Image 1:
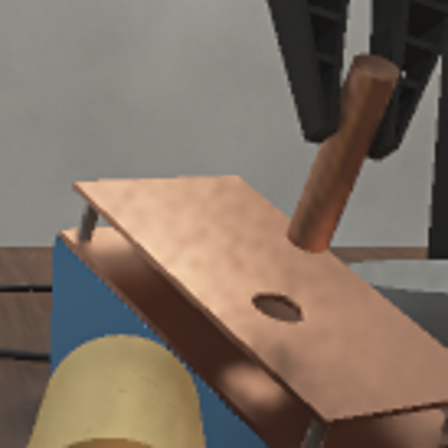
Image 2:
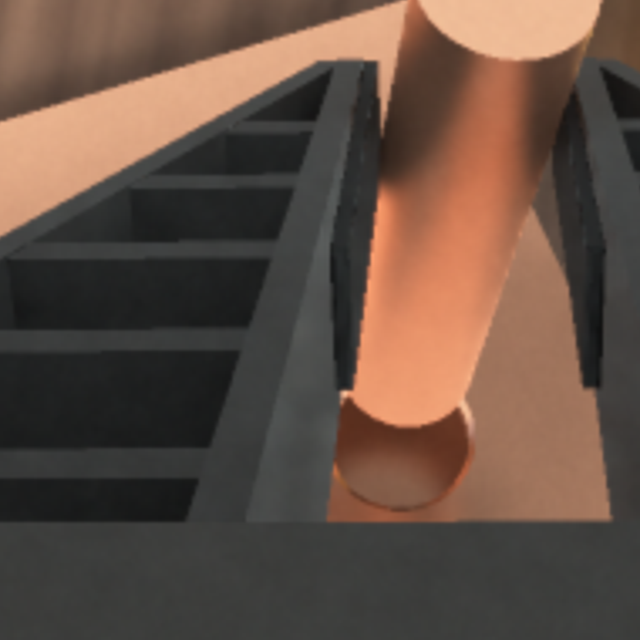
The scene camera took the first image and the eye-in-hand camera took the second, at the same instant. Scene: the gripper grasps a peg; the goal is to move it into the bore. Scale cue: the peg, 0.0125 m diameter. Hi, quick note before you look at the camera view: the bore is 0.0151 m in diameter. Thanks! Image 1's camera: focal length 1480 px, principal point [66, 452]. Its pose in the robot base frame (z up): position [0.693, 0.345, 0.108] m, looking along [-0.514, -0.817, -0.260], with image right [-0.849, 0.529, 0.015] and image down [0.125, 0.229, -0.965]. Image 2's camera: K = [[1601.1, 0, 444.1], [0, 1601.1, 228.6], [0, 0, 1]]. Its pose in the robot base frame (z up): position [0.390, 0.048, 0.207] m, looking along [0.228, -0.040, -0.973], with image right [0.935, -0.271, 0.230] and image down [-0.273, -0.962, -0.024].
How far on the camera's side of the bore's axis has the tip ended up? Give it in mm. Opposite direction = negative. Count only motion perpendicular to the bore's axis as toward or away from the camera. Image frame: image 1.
0
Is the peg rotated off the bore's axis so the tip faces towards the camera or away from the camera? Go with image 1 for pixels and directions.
away
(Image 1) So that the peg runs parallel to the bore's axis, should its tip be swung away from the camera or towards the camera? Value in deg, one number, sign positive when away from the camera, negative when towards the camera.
-9
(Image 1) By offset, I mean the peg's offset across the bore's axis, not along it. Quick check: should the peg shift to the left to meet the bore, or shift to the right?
It should shift to the left.
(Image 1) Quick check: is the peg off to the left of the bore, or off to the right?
It's off to the right.
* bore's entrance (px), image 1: [278, 307]
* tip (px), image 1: [308, 239]
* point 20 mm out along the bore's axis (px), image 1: [302, 246]
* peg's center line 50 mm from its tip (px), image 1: [370, 82]
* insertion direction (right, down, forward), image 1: [-0.25, 0.79, 0.56]
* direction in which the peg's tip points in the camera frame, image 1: [-0.20, 0.70, 0.68]
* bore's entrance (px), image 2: [399, 436]
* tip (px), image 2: [405, 365]
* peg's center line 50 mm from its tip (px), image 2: [495, 29]
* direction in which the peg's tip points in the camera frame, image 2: [-0.14, 0.53, 0.84]
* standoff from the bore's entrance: 23 mm
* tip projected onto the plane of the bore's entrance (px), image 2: [392, 436]
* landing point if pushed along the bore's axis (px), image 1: [281, 307]
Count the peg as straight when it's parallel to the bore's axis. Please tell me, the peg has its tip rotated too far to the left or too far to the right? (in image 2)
Too far to the left.
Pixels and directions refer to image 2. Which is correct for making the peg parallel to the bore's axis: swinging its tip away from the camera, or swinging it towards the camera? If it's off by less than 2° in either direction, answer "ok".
away
